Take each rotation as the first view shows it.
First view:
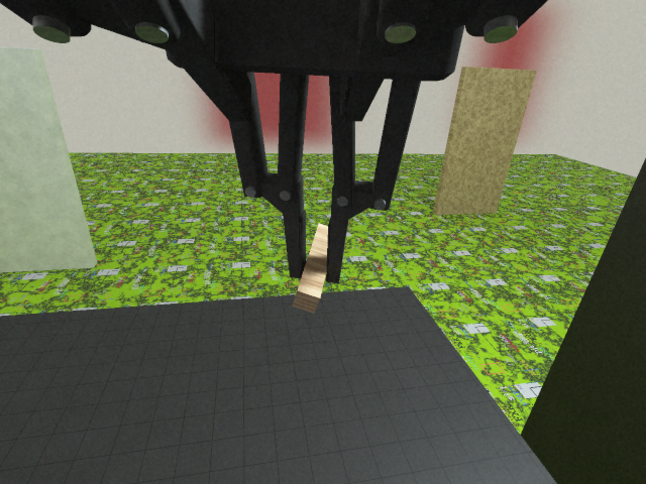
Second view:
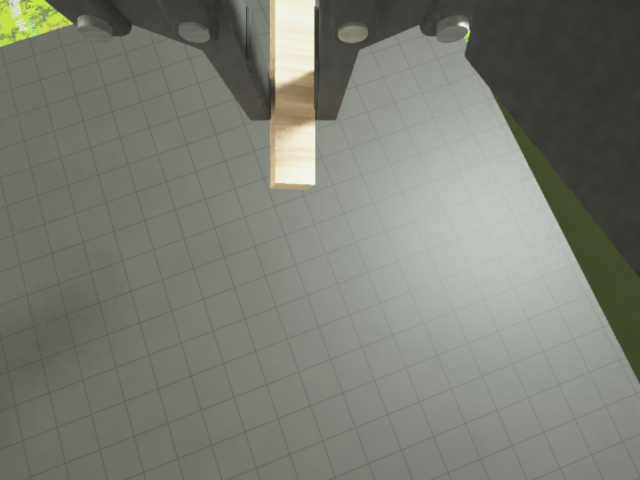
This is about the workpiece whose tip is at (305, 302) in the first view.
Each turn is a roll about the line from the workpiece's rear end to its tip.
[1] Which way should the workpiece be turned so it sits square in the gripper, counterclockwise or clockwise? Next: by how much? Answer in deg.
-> 15° counterclockwise
